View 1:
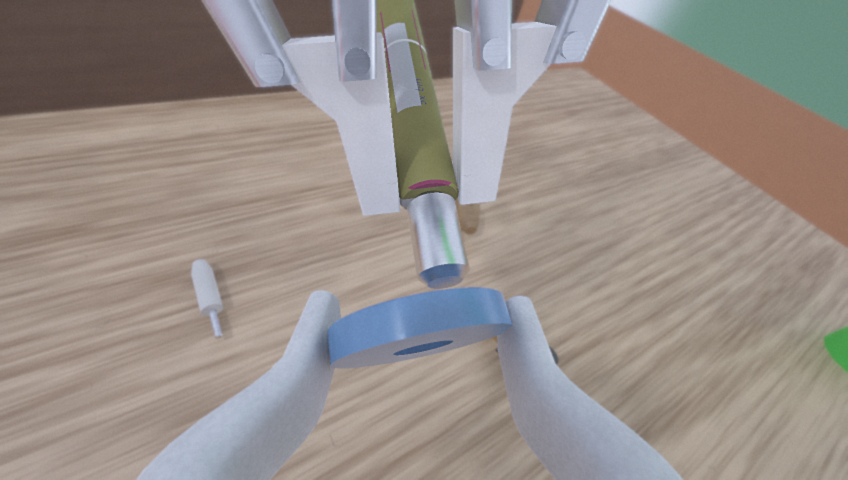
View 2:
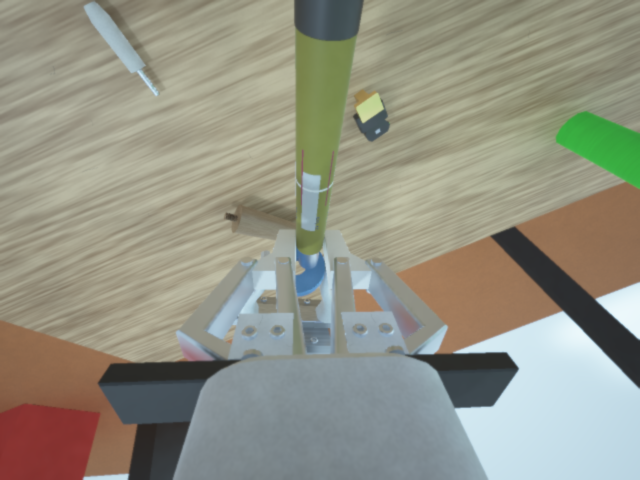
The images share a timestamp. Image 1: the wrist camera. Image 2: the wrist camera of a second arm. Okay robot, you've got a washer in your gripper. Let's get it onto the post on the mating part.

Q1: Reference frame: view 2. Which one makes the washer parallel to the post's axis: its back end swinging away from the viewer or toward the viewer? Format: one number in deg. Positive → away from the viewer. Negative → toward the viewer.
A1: -2.5
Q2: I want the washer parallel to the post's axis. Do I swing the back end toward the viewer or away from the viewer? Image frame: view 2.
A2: toward
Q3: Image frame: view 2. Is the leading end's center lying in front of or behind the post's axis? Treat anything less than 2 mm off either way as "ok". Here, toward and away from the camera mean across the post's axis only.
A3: ok
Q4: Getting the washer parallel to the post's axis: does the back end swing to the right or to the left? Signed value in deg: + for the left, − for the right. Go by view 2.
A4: 3.1
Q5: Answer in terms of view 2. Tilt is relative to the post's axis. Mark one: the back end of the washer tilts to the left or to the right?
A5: right
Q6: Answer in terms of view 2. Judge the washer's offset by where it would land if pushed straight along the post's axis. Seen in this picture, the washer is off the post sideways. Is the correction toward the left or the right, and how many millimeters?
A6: Toward the right, 7.0 mm
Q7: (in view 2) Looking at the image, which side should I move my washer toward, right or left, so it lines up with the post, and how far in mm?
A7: Right, 7.0 mm
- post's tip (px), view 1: (445, 282)
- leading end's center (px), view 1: (417, 316)
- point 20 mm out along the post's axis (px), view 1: (463, 380)
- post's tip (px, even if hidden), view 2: (308, 262)
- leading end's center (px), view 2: (296, 265)
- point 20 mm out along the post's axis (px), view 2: (306, 275)
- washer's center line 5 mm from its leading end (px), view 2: (296, 268)
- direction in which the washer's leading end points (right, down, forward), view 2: [0.02, -0.49, -0.87]
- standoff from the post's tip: 6.2 mm
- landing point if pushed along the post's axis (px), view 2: (296, 261)
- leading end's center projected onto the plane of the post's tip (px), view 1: (413, 288)
